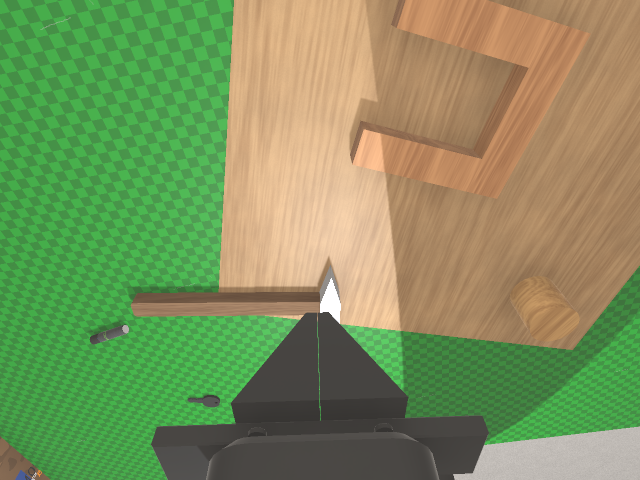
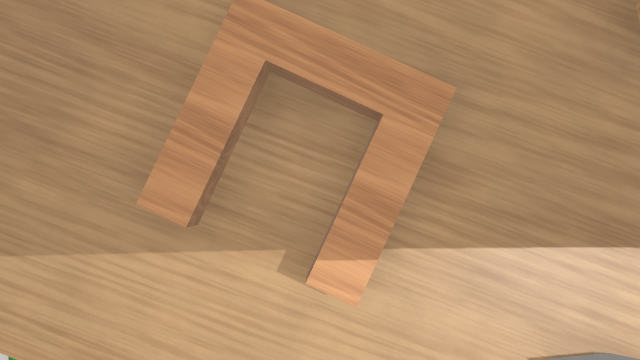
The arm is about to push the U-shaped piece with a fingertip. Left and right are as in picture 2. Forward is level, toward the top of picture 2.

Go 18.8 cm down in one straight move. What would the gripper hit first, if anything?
Nothing
